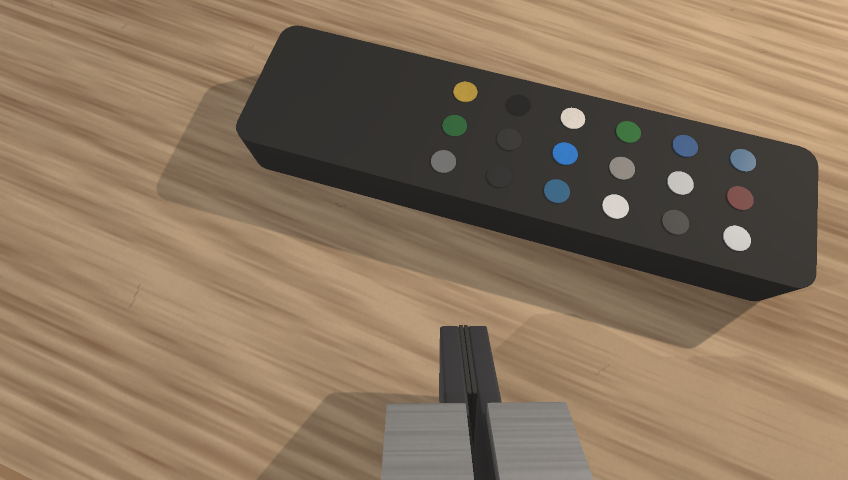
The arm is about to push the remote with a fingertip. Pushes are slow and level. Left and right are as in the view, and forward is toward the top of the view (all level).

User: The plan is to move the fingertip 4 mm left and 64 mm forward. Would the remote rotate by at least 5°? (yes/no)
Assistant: yes
